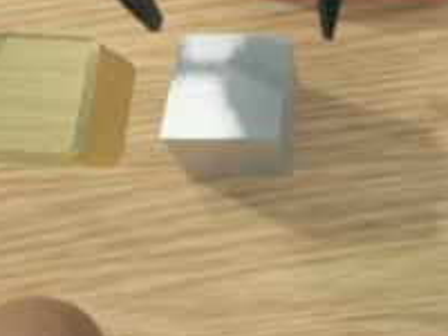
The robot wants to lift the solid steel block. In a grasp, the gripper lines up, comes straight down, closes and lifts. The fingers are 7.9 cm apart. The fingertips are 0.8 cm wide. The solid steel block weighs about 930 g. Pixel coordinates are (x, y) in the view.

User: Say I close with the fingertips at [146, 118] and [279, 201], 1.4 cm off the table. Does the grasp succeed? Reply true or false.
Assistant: false
